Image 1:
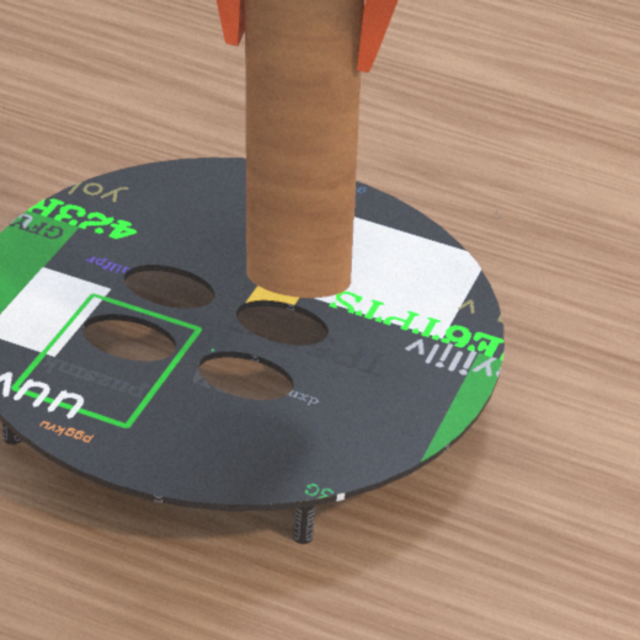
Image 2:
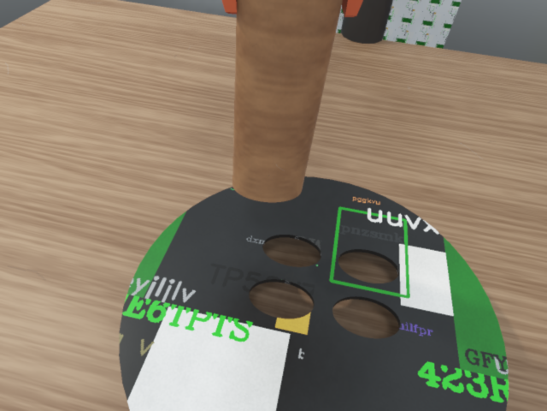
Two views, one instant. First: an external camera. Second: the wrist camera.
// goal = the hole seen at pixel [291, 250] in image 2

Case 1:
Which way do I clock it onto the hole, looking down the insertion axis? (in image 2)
Clockwise
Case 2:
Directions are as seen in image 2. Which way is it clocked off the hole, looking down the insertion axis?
Counterclockwise
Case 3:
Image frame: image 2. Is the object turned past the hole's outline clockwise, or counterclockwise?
counterclockwise
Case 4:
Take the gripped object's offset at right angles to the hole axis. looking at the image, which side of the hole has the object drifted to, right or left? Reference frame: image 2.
left
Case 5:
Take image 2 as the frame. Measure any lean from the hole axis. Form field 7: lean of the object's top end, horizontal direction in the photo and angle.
Right, 2°
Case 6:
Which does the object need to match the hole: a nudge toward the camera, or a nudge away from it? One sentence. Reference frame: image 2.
It needs a nudge toward the camera.
